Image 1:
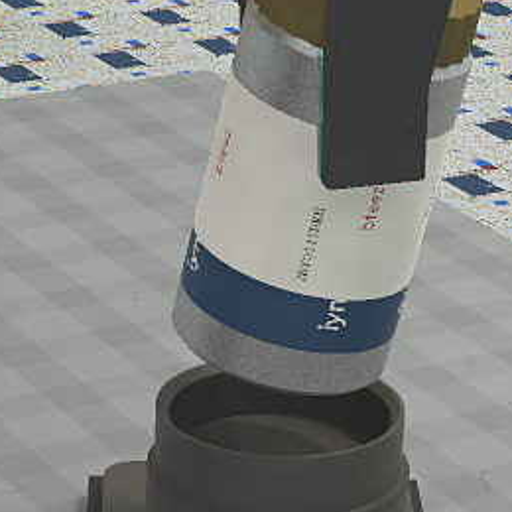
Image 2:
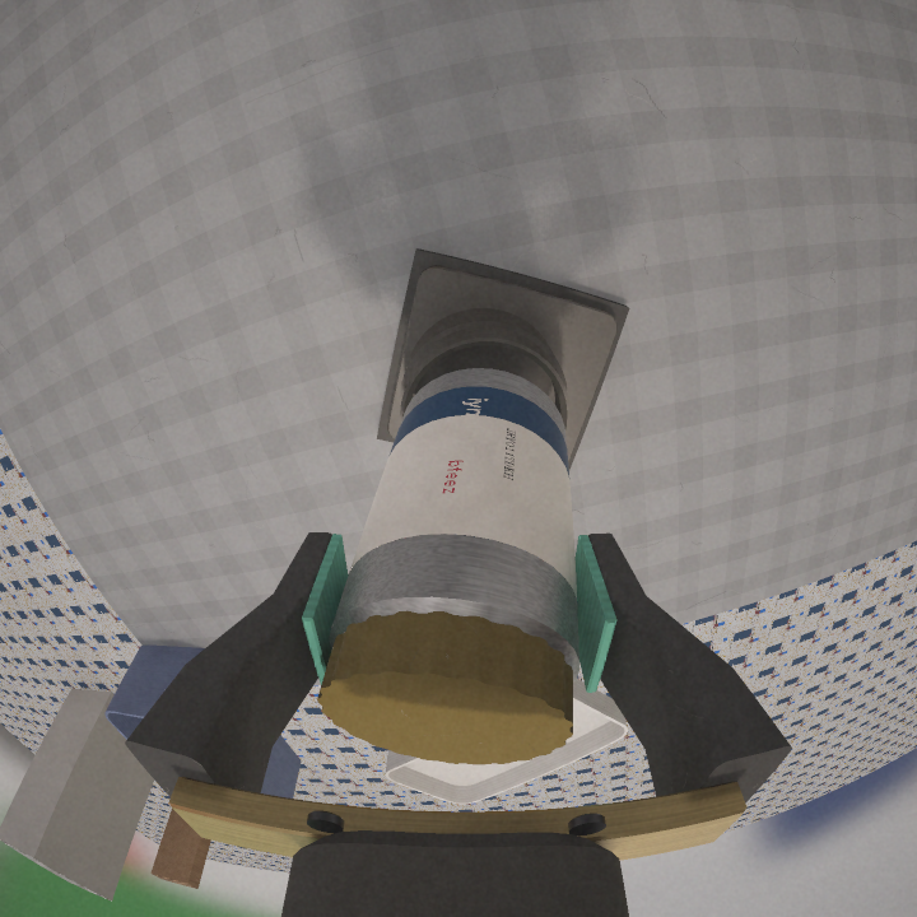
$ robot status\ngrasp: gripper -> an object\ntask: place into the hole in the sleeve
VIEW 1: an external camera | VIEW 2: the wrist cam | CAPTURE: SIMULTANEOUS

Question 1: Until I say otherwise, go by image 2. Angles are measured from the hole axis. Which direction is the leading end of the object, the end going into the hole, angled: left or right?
right

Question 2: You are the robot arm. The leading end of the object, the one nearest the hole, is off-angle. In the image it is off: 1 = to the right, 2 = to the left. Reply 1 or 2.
1

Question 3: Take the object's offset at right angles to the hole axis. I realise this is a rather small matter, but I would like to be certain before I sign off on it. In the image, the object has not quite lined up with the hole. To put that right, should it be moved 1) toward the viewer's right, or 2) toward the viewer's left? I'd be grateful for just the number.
1

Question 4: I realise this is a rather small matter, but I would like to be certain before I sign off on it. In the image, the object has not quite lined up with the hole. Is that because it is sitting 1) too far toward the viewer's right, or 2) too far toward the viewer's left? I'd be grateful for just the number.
2

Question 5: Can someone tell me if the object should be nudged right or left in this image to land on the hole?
It should be nudged right.

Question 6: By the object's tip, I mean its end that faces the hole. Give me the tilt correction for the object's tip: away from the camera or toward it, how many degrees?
Away from the camera, 10°

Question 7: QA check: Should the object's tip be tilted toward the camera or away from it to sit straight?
The tip should be tilted 10° away from the camera.

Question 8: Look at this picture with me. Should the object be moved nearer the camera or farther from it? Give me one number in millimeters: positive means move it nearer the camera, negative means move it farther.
-2.0 mm
